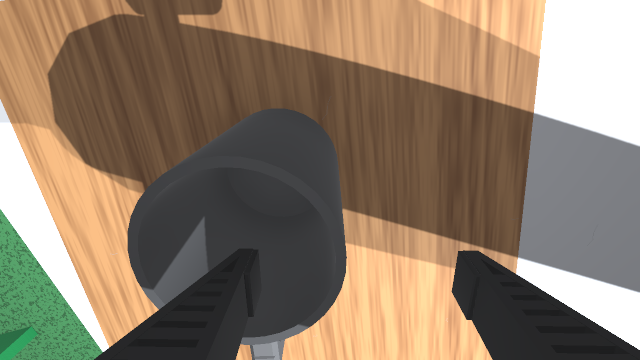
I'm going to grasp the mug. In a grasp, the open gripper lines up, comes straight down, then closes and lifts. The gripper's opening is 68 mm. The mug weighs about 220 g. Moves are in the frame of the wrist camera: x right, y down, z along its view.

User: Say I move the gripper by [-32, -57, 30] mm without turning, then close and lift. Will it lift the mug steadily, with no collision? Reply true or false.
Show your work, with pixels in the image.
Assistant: Open fingertips: [200, 122] and [353, 121]
Their height above the table: 49 mm
Way in: clear.
The fingers overlap it by 53 mm from their tips.
They meet a corner or a slope.
That's too steep for friction to hold.
Answer: false

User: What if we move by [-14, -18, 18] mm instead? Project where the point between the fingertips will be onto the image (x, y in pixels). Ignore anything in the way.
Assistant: [318, 213]

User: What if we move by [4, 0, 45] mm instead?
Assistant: [354, 244]

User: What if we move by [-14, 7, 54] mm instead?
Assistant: [317, 254]

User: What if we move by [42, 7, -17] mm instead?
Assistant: [501, 310]
